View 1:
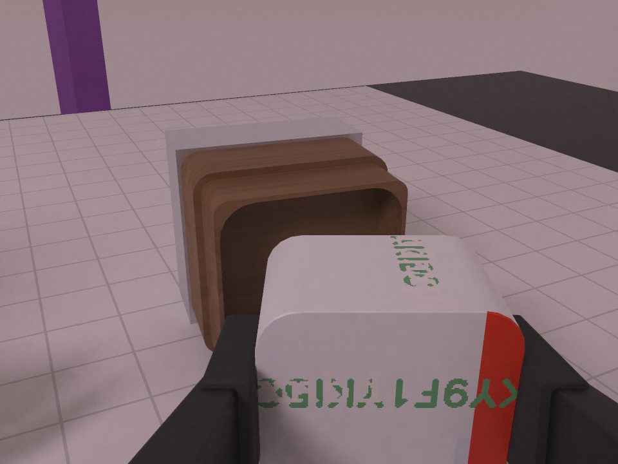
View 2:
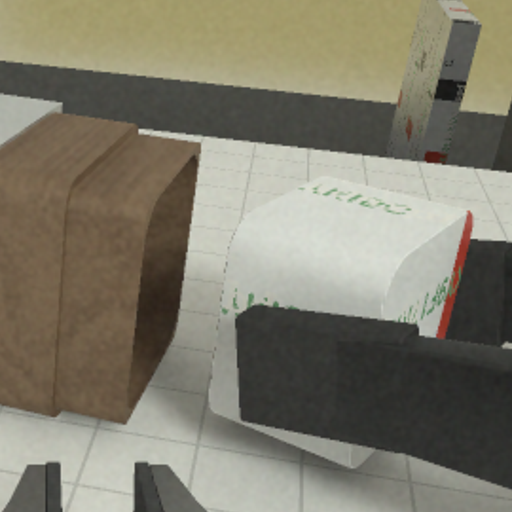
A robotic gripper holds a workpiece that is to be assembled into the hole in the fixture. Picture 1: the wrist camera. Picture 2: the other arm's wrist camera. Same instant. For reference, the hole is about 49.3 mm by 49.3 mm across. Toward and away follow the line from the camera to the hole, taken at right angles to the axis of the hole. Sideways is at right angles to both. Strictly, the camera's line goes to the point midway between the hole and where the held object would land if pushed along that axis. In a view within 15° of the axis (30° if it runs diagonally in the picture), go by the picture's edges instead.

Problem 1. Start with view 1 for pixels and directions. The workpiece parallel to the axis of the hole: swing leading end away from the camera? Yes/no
No

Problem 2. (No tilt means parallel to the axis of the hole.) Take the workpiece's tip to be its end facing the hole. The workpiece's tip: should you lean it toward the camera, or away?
toward

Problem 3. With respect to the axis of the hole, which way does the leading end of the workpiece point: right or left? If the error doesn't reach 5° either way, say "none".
Right

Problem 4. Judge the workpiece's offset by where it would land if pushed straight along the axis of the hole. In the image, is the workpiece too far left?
No

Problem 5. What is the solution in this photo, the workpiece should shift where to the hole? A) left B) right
A

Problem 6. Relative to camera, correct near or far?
Near

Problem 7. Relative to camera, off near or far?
Far
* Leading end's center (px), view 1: (369, 327)
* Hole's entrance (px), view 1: (314, 282)
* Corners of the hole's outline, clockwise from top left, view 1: (217, 207), (404, 184), (393, 342), (228, 377)
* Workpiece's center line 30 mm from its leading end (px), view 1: (383, 412)
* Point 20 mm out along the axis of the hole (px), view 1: (344, 321)
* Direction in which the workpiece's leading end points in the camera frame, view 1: [0.00, -0.39, 0.92]
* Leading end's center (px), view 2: (270, 293)
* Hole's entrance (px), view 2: (163, 279)
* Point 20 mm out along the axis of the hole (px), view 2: (251, 296)
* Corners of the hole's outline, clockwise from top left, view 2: (200, 145), (175, 331), (124, 423), (148, 210)
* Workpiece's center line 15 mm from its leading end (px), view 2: (332, 313)
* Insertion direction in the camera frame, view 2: [-0.94, -0.21, 0.27]
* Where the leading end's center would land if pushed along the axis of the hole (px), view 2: (168, 274)
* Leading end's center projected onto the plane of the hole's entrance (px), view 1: (332, 281)
